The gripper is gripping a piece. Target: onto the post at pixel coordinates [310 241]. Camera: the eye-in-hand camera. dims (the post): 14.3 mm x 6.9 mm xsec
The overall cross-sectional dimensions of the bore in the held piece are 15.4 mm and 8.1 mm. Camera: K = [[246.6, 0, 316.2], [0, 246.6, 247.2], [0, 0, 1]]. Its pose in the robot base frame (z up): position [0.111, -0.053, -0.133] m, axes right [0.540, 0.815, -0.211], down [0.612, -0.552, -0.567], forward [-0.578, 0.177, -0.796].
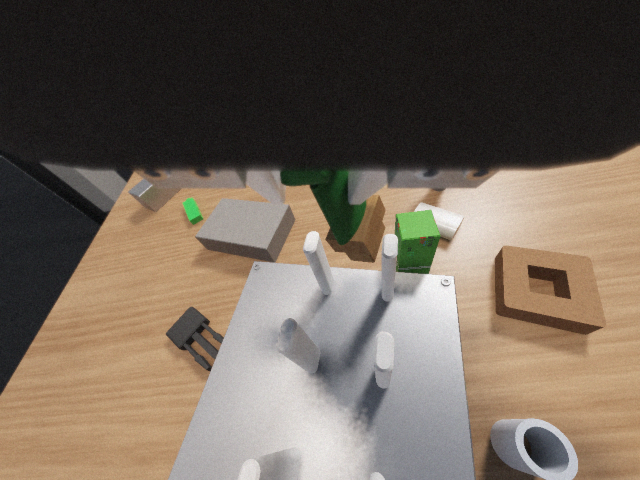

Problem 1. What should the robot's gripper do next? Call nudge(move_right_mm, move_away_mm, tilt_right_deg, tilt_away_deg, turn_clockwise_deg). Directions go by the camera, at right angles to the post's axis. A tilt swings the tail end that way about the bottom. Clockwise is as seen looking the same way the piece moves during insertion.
nudge(-26.6, 11.5, 16, -4, -12)

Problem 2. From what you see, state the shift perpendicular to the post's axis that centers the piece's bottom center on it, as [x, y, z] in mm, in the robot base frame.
[-21.9, -19.0, 0.0]

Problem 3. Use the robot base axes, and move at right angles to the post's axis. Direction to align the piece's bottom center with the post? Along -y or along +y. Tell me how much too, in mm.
19 mm -y

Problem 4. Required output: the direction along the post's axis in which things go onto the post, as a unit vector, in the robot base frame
[0.00, 0.00, -1.00]

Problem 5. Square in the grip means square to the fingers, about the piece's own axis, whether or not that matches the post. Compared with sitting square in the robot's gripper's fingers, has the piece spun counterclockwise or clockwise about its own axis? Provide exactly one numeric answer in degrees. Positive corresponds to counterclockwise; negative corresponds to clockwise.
-24.0

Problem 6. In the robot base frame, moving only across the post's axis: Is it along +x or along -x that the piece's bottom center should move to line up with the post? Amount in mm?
22 mm -x

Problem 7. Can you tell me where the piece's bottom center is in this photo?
(368, 243)

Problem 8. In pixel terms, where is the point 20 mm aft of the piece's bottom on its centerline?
(351, 217)

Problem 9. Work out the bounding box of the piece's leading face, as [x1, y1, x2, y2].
[350, 226, 385, 263]

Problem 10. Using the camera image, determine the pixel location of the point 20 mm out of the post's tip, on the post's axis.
(300, 214)

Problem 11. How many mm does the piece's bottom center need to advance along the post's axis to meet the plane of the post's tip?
2 mm

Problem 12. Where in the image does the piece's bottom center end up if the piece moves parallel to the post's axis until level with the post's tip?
(368, 246)

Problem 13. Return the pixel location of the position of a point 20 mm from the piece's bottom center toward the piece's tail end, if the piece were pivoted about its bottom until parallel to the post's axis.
(365, 214)
